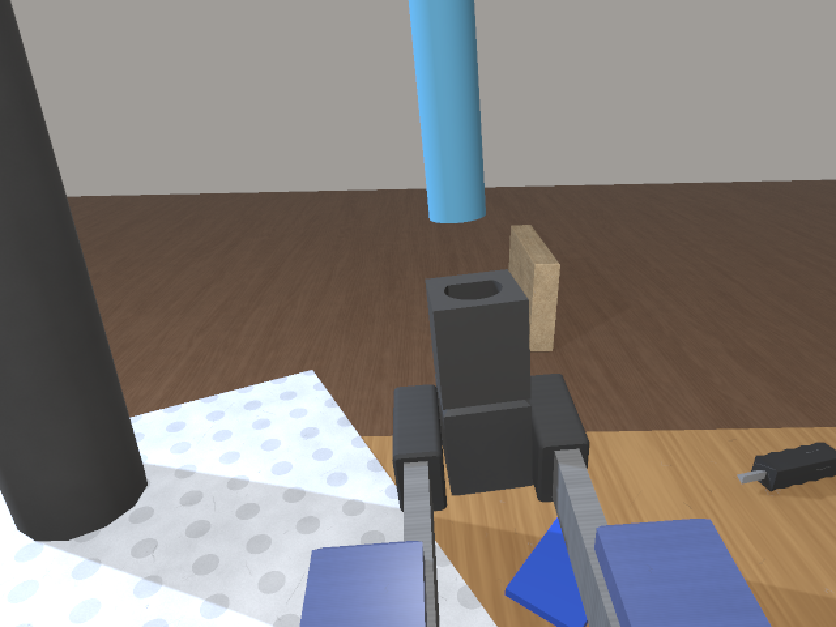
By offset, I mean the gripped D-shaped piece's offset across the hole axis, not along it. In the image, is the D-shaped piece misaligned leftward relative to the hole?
Yes
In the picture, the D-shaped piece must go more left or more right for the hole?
More right
